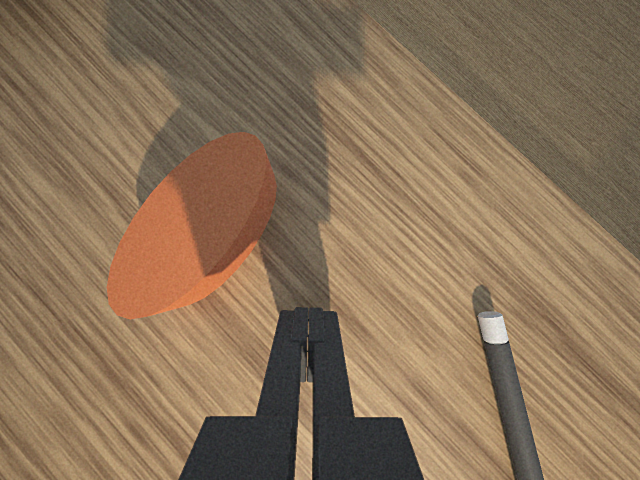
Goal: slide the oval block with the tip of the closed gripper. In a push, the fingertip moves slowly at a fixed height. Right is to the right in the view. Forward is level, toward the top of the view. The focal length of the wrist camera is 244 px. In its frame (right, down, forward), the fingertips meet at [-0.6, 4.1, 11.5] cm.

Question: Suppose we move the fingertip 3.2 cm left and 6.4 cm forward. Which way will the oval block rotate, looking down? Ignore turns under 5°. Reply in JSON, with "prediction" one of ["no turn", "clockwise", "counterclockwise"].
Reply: {"prediction": "counterclockwise"}

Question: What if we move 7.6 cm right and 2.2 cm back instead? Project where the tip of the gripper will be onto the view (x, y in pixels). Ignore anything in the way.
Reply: [469, 372]

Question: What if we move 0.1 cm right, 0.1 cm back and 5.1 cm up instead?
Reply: [310, 374]
